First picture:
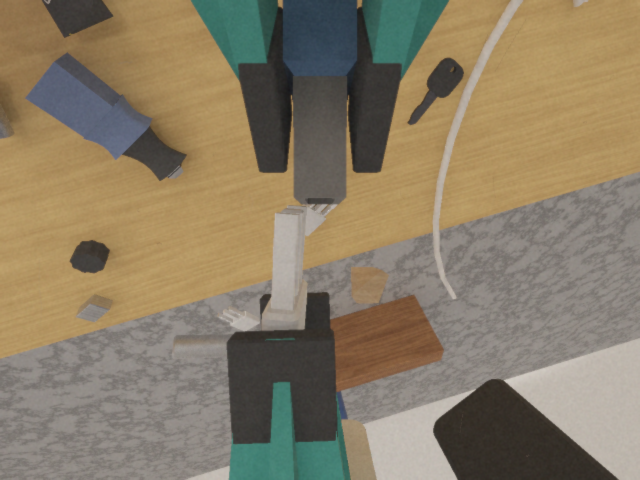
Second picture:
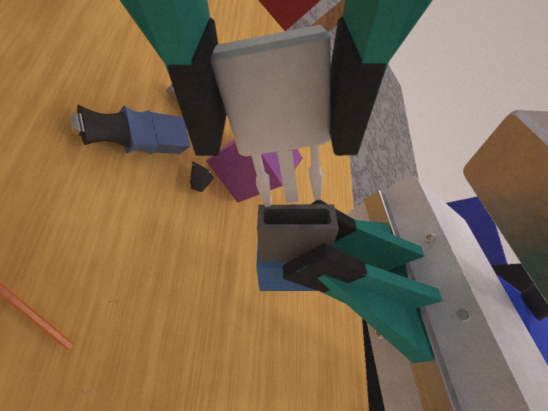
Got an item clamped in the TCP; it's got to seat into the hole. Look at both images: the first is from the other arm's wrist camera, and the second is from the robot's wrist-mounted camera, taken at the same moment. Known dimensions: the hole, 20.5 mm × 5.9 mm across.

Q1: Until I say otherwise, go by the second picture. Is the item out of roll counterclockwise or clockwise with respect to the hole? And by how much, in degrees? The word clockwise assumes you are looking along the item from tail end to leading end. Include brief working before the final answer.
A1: Across its leading end, its midline runs from (264, 201) to (319, 194)
Matched to the hole, that would run from (264, 200) to (319, 195)
So it's rolled about 2° counterclockwise
Final answer: counterclockwise, 2°
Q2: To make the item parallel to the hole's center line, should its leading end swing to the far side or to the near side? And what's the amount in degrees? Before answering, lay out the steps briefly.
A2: Leading end at (292, 197)
30 mm back along its center line: (278, 106)
If it were straight, that would be at (298, 110)
The difference has a component of 4.2 px to the far side
At about 2.39 px/mm, that's 4.2 / 2.39 = 1.8 mm
Its tail end leans asin(1.8 / 30) = 3° that way, so its leading end points to the near side
Final answer: far side, 3°
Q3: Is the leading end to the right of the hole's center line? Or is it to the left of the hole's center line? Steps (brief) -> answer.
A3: Leading end at (292, 197), hole at (296, 216)
Gap along the axis ≈ 1.6 mm
Pushed straight in, it lands at (291, 201)
Its miss has a component of 6.3 px left
Scale that way ≈ 3.22 px/mm
Offset = 6.3 / 3.22 = 2.0 mm
Final answer: left
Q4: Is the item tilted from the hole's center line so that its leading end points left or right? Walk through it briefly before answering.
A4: Leading end at (292, 197)
30 mm back along its center line: (278, 106)
If it were straight, that would be at (298, 110)
The difference has a component of 20.9 px left
At about 4.4 px/mm, that's 20.9 / 4.4 = 4.7 mm
Its tail end leans asin(4.7 / 30) = 9° that way, so its leading end points right
Final answer: right
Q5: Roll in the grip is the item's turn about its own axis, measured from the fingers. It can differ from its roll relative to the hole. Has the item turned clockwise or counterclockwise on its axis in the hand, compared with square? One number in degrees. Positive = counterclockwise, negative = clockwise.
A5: 2
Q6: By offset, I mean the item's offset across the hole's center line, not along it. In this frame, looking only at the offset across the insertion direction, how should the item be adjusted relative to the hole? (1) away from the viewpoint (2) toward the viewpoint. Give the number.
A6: 2
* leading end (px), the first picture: (292, 209)
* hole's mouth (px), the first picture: (319, 201)
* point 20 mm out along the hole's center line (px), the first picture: (320, 292)
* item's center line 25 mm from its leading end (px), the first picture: (286, 313)
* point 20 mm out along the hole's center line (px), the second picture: (301, 167)
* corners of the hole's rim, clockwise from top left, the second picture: (263, 208), (329, 208), (331, 224), (262, 224)
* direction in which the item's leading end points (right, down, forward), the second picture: [0.16, 0.68, 0.72]
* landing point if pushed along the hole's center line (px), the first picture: (292, 202)
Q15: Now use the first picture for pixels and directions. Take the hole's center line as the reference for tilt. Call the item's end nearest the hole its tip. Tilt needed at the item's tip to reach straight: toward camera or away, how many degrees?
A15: Away, 9°
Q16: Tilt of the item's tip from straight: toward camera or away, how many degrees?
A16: Toward, 9°
